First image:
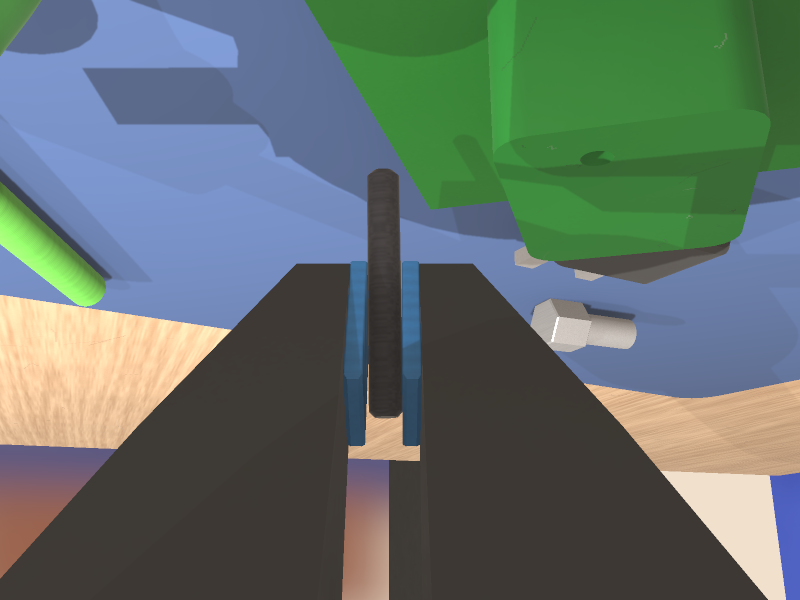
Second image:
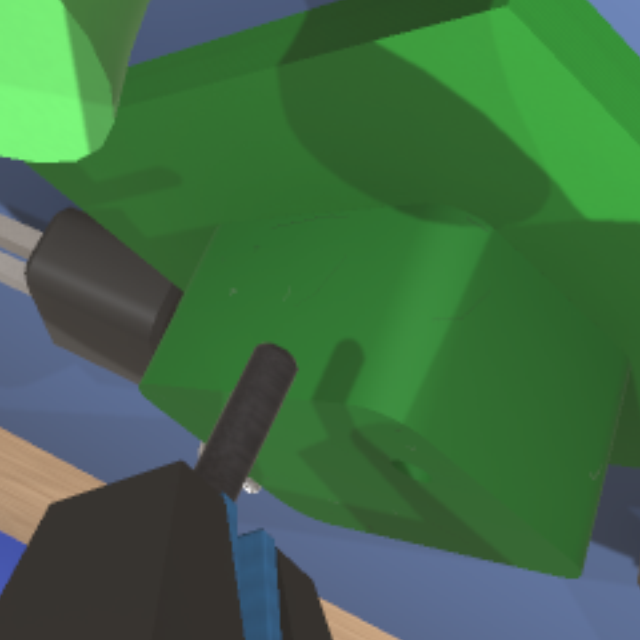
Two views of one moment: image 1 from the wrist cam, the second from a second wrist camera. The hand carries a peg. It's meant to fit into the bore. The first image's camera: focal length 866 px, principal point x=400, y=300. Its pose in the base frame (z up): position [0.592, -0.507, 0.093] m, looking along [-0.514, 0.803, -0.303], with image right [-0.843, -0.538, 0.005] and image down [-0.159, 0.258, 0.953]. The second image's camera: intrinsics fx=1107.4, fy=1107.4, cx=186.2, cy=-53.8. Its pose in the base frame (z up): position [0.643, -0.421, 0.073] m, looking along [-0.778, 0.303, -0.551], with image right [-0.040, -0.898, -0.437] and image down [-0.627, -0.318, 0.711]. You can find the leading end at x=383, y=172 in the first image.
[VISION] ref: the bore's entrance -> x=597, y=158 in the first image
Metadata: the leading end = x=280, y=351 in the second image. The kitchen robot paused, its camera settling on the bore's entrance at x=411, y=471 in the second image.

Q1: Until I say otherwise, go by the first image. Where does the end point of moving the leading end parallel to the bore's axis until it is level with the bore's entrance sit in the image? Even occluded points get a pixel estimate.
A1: x=383, y=155

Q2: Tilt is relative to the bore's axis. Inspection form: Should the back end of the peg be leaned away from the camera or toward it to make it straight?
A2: The back end should be leaned 4° toward the camera.

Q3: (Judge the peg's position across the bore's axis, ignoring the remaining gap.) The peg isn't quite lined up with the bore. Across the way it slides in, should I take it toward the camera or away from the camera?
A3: away

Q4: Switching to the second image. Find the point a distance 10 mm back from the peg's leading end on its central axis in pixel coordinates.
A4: x=233, y=446

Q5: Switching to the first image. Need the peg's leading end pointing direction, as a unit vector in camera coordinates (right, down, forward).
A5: [-0.02, -0.97, 0.23]

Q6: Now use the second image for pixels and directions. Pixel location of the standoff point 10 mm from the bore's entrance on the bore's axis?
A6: x=382, y=559

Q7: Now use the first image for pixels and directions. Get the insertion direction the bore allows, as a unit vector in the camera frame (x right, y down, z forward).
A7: [-0.01, -0.95, 0.30]

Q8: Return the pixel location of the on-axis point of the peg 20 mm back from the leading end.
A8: x=384, y=305

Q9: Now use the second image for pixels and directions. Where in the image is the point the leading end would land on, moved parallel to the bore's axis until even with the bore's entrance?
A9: x=290, y=326

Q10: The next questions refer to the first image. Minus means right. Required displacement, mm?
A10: -31.4 mm

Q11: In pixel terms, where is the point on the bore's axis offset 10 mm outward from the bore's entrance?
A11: x=602, y=221

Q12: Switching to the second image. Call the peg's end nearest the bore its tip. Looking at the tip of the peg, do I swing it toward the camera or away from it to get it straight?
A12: Away

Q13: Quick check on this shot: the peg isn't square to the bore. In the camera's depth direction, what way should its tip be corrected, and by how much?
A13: Away from the camera, 3°
